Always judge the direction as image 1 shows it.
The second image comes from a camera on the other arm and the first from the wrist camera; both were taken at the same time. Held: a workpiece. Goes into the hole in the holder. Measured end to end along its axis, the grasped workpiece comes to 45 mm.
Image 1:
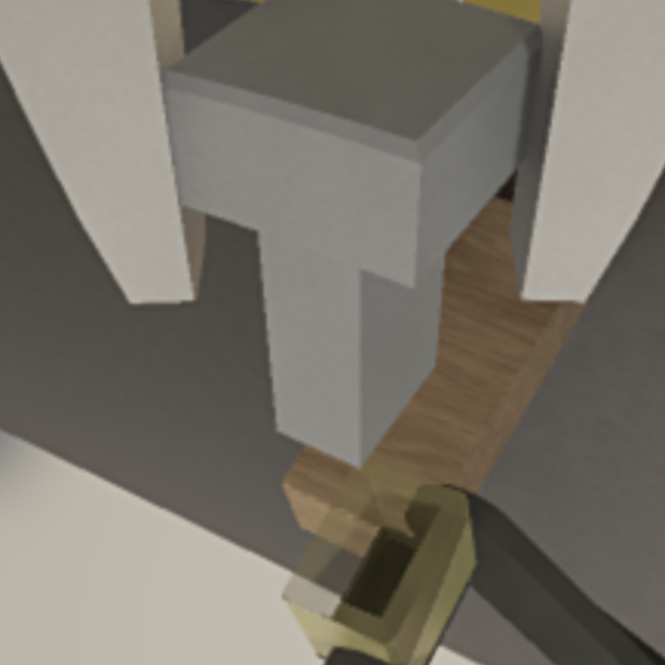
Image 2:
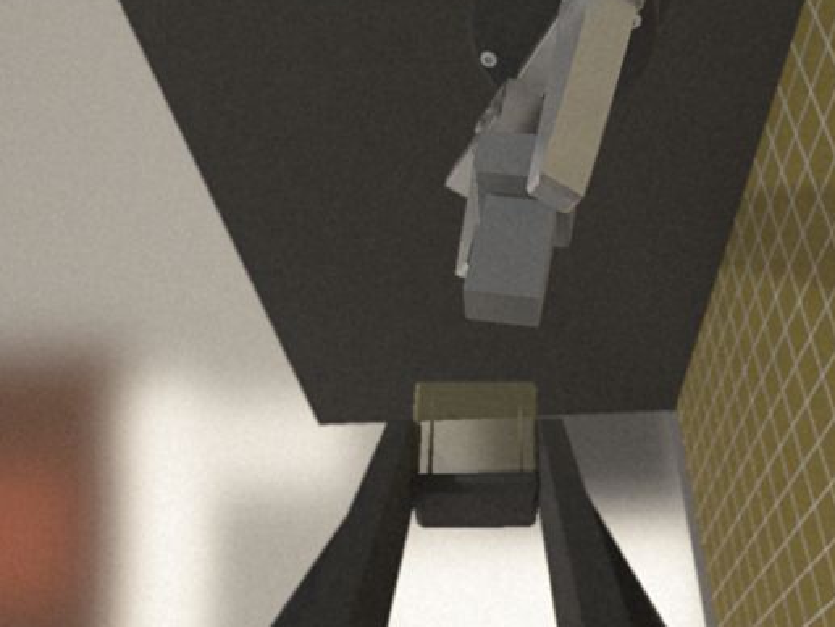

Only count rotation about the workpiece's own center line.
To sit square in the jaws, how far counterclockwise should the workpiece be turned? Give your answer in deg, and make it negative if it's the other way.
30
